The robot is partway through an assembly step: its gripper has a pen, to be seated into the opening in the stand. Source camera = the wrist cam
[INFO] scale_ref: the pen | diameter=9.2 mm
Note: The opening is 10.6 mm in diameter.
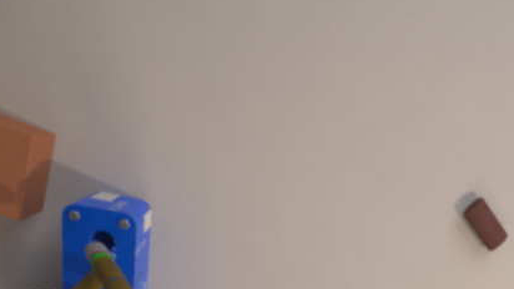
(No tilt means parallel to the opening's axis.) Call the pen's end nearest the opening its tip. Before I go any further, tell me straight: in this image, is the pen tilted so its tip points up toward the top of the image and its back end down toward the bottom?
Yes
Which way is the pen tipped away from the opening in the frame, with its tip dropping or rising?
rising
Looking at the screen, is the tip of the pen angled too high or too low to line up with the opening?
Too high
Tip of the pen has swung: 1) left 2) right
1
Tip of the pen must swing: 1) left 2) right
2
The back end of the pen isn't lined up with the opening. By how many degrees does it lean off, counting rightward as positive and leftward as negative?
+21°
